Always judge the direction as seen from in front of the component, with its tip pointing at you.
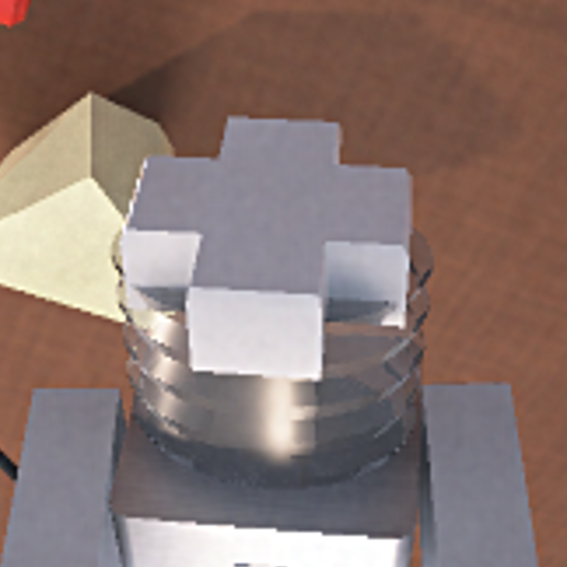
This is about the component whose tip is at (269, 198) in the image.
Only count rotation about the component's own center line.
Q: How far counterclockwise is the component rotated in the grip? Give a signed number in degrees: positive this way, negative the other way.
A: -6
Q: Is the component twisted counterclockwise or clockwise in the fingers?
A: clockwise
